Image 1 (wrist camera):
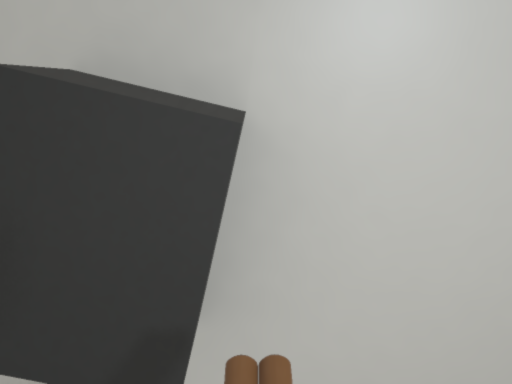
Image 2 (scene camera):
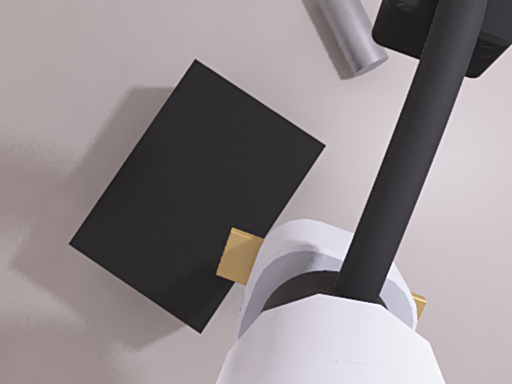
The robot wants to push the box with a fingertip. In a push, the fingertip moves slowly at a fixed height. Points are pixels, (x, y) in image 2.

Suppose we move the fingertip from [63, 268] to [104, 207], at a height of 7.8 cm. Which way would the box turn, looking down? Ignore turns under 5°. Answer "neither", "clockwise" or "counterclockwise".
clockwise
